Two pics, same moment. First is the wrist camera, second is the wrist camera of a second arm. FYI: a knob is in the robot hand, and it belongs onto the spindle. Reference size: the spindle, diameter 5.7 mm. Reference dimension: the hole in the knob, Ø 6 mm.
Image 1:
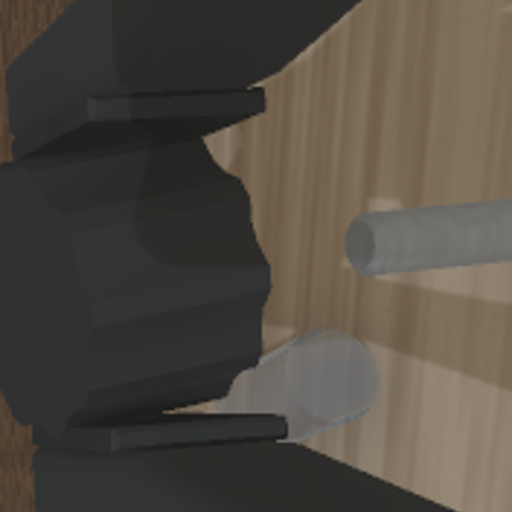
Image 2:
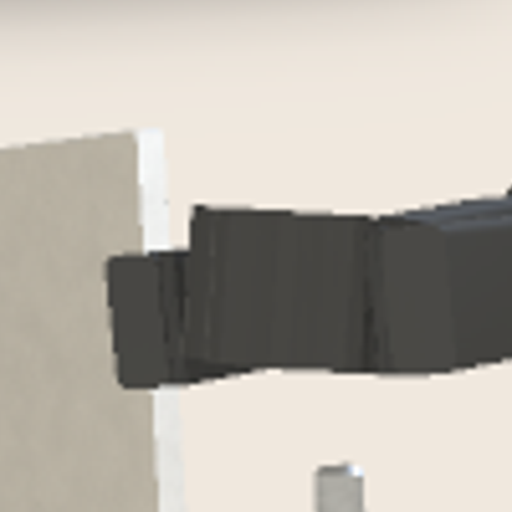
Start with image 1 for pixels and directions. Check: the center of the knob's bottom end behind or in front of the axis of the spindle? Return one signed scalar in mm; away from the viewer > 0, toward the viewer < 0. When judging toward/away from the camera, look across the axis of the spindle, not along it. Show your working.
Image 1: leading end at [184, 267], spindle at [359, 245]
Image 2: leading end at [296, 362], spindle at [338, 466]
Let g be the gap along the axis, d the offset away from image 1's camera, and s the offset downward in image 1
s ≈ 0.4 mm
In image 1 it looks 14.9 mm out along the axis: 0.83 g + 0.56 d = 14.9
In image 2 it looks 12.0 mm out along the axis: 0.99 g - 0.1 d - 0.07 s = 12.0
Solving: g = 12.9 mm, d = 7.5 mm
=> 7.5
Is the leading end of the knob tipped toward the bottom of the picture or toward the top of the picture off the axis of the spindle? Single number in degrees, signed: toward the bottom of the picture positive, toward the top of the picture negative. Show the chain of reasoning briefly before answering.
Leading end at [184, 267]
10 mm back along its center line: [88, 287]
If it were straight, that would be at [83, 277]
The difference has a component of 10.6 px toward the bottom of the picture
At about 10.7 px/mm, that's 10.6 / 10.7 = 1.0 mm
Its tail end leans asin(1.0 / 10) = 6° that way, so its leading end points toward the top of the picture
=> -6
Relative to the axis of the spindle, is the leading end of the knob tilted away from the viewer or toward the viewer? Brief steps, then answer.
If it were straight, the knob would be seen about 63° from end-on
It's seen about 59° from end-on
Its tail end leans 63 - 59 = 4° toward the viewer, so its leading end points away from the viewer
=> away
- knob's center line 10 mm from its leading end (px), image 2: [302, 274]
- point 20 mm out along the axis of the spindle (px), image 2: [329, 295]
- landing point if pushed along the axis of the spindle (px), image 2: [301, 475]
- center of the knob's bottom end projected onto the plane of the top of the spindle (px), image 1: [310, 254]
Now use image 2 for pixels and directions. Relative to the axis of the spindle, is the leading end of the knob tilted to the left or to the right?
left
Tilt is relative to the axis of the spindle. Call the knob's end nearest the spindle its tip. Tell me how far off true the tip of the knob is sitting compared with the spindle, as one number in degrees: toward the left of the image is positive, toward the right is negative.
7°
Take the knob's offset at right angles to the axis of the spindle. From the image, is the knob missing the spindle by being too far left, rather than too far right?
Yes
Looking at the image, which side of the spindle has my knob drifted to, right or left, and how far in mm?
Left, 4.2 mm
